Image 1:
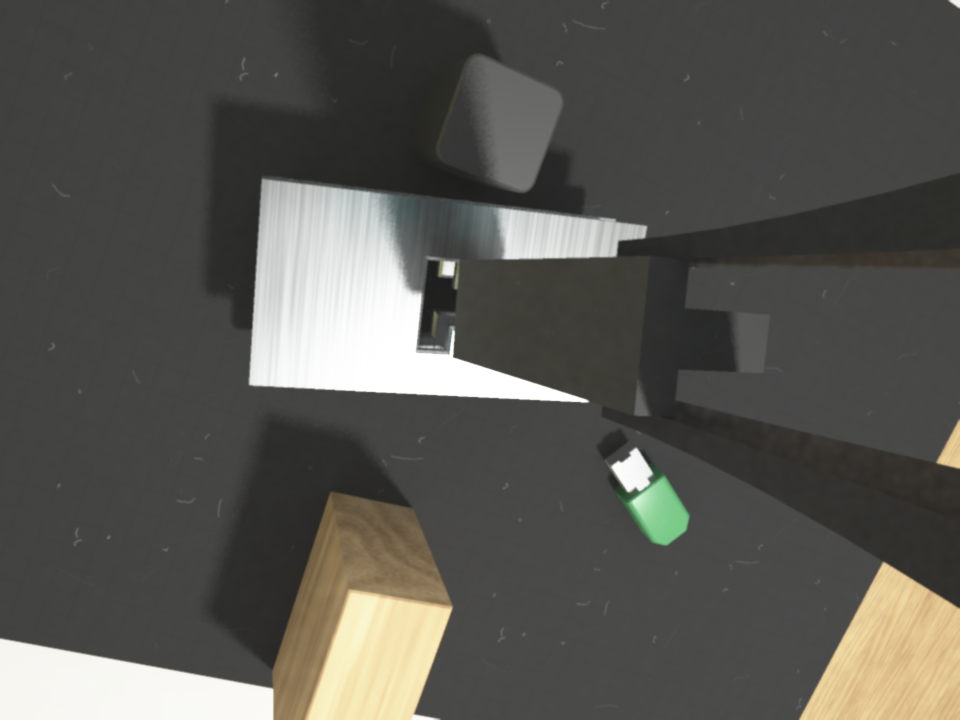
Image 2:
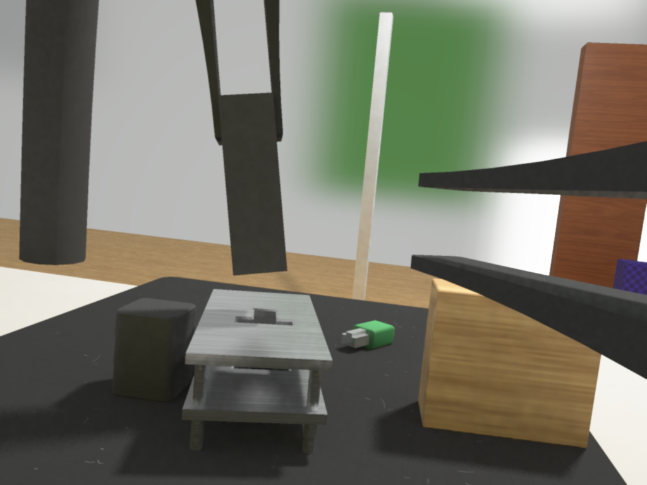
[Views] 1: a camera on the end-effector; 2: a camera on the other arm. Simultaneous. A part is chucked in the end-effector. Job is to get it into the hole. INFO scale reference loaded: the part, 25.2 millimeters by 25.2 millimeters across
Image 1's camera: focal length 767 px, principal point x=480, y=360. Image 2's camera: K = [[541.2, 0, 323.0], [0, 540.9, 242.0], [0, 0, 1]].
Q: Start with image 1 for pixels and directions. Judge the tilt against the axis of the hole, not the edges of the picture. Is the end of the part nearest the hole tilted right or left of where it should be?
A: left

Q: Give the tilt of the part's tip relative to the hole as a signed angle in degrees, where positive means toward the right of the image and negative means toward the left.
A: -8°

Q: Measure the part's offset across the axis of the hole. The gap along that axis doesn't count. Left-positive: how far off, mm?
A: -3.5 mm

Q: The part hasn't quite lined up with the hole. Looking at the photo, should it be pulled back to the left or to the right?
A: It should be pulled back to the left.

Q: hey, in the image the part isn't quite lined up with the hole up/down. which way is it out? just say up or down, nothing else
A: up

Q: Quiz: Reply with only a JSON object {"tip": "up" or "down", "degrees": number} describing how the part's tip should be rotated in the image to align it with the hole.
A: {"tip": "up", "degrees": 8}

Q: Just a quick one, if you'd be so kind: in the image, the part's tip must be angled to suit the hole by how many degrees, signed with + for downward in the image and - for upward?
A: -8°

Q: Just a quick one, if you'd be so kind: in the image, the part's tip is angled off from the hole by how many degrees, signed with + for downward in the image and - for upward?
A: +8°
